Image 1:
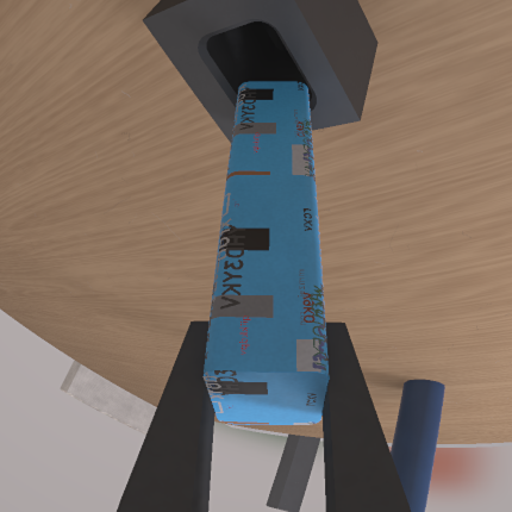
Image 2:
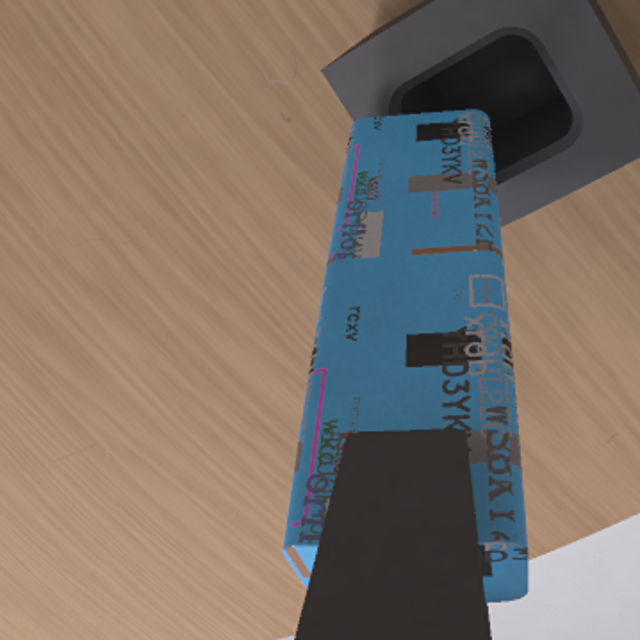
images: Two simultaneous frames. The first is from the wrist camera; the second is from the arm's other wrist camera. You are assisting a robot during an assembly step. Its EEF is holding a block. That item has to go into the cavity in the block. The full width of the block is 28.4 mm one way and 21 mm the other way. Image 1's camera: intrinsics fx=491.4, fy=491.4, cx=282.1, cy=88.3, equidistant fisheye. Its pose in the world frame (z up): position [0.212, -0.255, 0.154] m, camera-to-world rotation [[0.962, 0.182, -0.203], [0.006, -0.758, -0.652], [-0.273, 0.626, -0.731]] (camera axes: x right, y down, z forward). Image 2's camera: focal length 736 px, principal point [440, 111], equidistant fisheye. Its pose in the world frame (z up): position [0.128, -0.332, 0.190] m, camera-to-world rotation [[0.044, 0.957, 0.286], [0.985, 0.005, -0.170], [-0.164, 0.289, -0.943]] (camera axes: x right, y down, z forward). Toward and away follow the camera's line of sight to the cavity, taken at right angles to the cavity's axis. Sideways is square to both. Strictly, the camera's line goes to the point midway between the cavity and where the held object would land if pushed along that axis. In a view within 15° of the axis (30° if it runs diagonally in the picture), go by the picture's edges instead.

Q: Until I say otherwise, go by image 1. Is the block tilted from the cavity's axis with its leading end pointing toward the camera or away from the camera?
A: away
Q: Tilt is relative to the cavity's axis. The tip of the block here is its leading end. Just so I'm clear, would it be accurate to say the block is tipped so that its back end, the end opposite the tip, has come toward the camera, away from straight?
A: Yes
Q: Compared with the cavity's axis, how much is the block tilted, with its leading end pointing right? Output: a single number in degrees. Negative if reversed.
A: -12
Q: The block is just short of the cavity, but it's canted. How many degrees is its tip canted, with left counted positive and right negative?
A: +12°
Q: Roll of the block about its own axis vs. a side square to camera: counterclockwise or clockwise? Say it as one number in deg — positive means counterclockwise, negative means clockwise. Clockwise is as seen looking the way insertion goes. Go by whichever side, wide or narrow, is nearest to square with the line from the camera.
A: 2
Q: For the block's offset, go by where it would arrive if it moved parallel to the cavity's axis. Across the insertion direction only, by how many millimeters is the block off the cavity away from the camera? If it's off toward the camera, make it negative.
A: +9.3 mm
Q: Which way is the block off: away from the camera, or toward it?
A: away
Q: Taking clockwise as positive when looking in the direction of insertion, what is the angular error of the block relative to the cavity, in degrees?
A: 28°
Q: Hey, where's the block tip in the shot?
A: [273, 120]
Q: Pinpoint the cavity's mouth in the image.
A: [256, 75]
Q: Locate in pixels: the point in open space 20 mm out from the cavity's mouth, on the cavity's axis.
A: [234, 119]
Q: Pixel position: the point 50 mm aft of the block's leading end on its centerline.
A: [270, 245]
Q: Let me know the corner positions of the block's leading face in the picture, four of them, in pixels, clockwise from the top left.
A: [237, 81], [308, 81], [306, 155], [242, 155]
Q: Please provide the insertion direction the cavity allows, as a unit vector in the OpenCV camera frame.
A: [0.27, -0.63, 0.73]
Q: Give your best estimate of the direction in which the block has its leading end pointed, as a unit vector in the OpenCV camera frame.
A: [0.00, -0.53, 0.85]
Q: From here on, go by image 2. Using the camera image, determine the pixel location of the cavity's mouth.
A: [484, 116]
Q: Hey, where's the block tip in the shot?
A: [423, 156]
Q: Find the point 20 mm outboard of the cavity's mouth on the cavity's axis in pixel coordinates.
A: [472, 149]
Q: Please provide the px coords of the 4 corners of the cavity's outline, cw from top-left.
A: [388, 102], [521, 26], [582, 131], [450, 199]
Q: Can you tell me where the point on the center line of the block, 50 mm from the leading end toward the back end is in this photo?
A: [417, 343]
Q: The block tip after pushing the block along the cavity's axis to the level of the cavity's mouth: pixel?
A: [428, 147]
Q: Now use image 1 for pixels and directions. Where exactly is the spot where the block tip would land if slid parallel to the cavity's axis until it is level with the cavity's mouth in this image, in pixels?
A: [278, 109]
